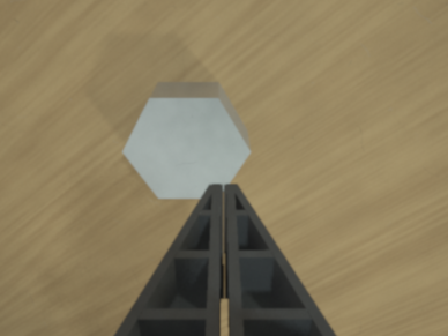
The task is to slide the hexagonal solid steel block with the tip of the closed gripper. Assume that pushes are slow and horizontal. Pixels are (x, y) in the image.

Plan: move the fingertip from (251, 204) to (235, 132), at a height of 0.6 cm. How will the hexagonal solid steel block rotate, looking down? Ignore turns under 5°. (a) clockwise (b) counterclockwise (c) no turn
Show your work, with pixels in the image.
In the image, it goes mostly up.
The center of mass is at (188, 140). Projected to the push's height, it's at (189, 135).
The push's line passes right of the center of mass.
Pushing up, right of the center of mass, turns it counterclockwise.
Answer: b
